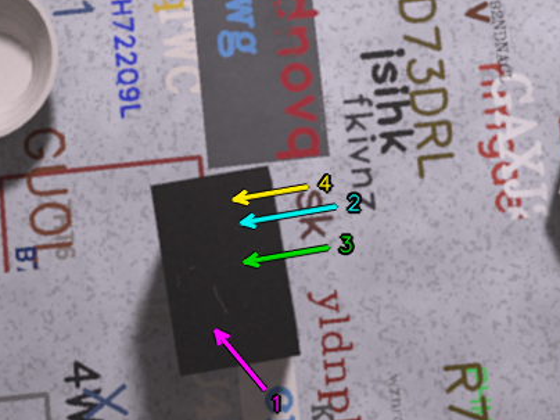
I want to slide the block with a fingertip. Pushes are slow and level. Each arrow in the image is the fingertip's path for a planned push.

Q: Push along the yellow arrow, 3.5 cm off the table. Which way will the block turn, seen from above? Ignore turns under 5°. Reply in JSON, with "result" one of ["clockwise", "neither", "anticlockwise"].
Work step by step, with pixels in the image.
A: The push goes from [306, 187] to [235, 199].
In the image, it goes mostly left.
The center of mass is at [231, 265].
The push's line passes above the center of mass.
Pushing left, above the center of mass, turns it counterclockwise.
Answer: {"result": "anticlockwise"}
